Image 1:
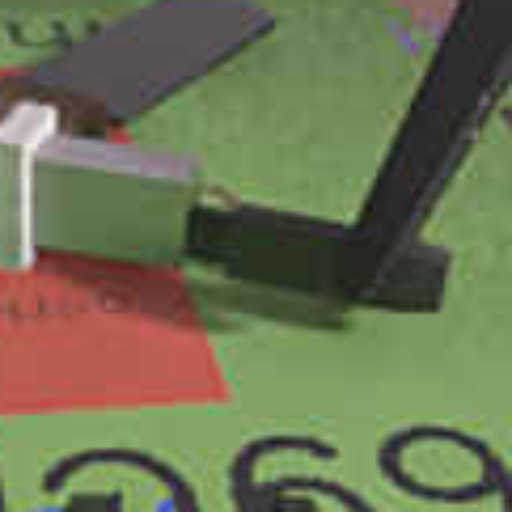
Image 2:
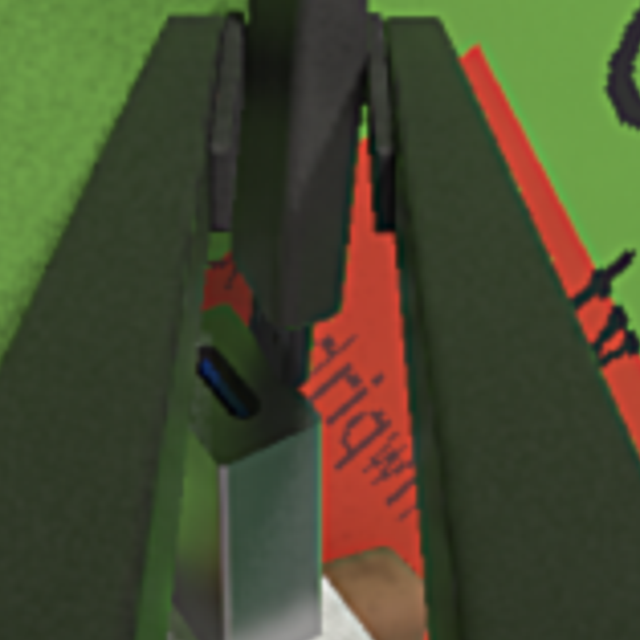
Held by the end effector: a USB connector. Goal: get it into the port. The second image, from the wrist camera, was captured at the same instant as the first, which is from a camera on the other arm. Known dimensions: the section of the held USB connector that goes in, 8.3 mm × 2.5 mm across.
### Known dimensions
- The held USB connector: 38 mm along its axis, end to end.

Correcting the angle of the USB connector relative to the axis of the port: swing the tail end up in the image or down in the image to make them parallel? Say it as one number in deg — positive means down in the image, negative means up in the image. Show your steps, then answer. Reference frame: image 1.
Tip at [186, 229]
30 mm back along its center line: [389, 271]
If it were straight, that would be at [392, 263]
The difference has a component of 8.6 px down in the image
At about 7.13 px/mm, that's 8.6 / 7.13 = 1.2 mm
Its tail end leans asin(1.2 / 30) = 2° that way, so its tip points up in the image
Final answer: -2
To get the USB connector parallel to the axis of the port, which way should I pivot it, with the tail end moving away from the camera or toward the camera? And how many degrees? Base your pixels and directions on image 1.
Away, 5 deg
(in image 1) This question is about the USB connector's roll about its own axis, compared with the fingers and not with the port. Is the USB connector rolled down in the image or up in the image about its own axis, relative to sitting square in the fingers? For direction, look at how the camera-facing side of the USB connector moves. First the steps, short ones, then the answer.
Across its tip, its midline runs from [184, 255] to [189, 202]
Square in the fingers, that would run from [180, 257] to [193, 201]
So it's rolled about 24° down in the image
Final answer: Down
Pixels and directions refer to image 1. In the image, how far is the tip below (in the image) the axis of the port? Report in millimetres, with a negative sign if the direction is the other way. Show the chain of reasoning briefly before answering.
Tip at [186, 229], port at [193, 214]
Gap along the axis ≈ 0.3 mm
Pushed straight in, it lands at [185, 229]
Its miss has a component of 16.1 px down in the image
Scale that way ≈ 6.84 px/mm
Offset = 16.1 / 6.84 = 2.4 mm
Final answer: +2.4
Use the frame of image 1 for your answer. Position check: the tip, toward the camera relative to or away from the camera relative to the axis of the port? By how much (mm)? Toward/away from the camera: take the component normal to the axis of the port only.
Toward, 4.4 mm
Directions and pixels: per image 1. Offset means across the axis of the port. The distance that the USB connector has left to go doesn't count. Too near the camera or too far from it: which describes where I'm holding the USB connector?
Too near the camera.
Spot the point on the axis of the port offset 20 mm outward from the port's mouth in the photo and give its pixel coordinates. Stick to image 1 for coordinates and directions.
[326, 235]
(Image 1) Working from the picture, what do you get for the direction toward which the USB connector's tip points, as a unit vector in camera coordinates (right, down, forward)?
[-0.94, -0.22, 0.26]
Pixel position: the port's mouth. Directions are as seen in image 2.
[223, 381]
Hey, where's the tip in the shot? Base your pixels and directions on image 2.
[278, 353]
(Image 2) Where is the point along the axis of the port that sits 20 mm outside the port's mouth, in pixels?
[217, 179]
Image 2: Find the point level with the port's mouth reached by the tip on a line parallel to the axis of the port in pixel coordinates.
[278, 356]
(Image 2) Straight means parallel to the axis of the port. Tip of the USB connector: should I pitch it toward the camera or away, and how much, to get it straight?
Away, 2°
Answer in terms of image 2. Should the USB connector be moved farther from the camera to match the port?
No
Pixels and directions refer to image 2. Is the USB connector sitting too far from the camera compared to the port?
Yes
